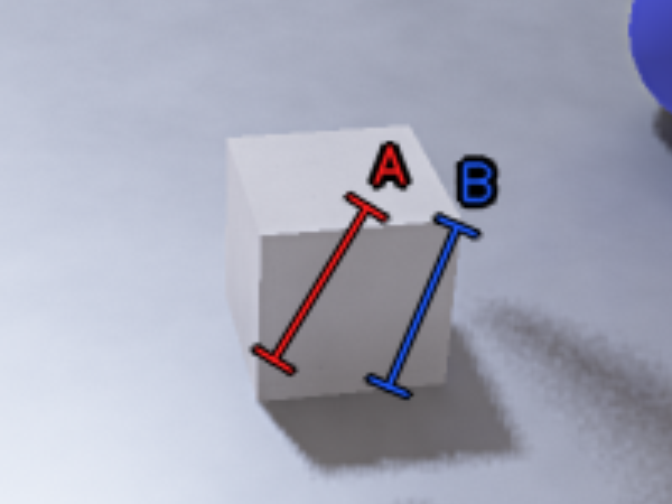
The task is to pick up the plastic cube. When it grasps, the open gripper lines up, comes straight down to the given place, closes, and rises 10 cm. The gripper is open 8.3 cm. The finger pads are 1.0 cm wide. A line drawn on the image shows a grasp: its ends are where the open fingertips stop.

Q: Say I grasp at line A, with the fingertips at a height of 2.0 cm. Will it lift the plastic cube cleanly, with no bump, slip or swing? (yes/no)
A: yes
